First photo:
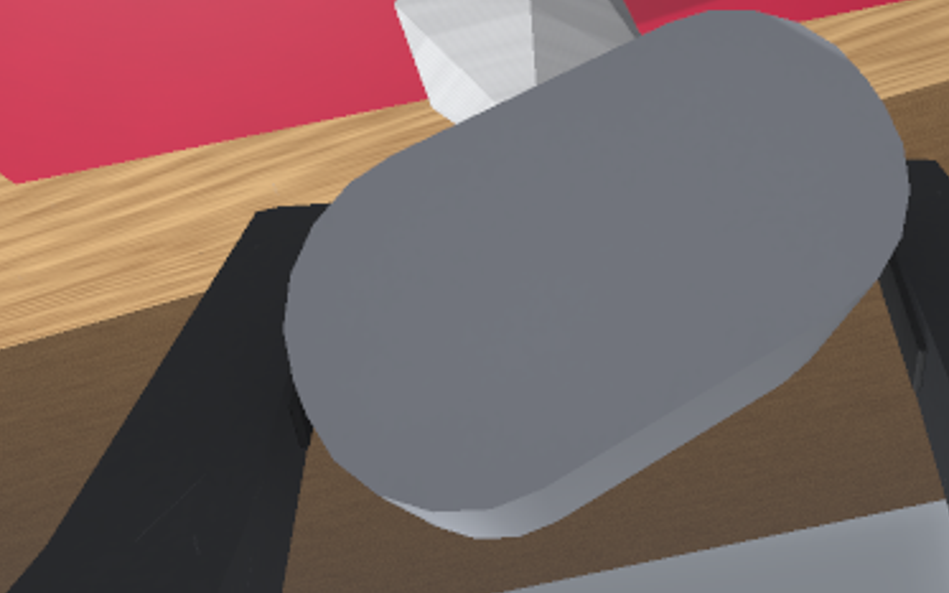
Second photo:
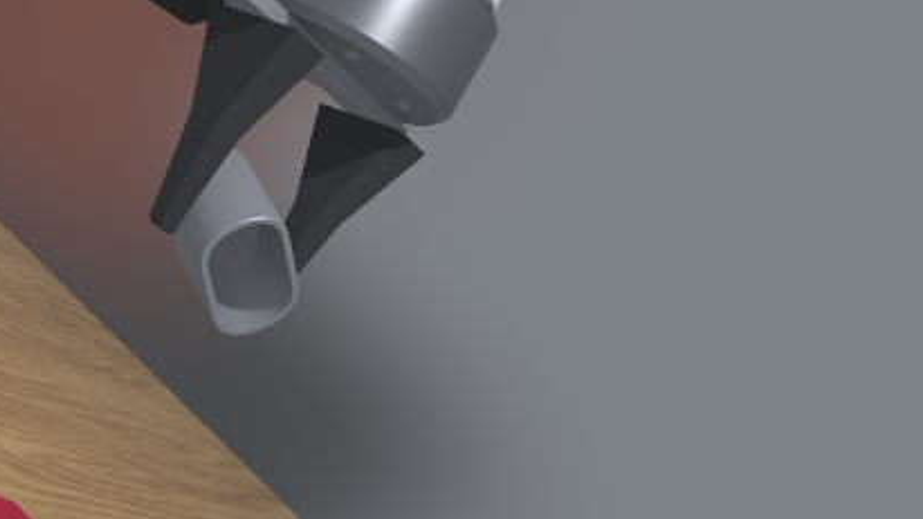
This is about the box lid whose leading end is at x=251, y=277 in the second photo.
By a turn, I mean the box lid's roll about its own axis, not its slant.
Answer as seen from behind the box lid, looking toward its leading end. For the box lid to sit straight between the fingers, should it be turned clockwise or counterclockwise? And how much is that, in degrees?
clockwise, 24 deg
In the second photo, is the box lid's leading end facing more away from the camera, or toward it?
toward
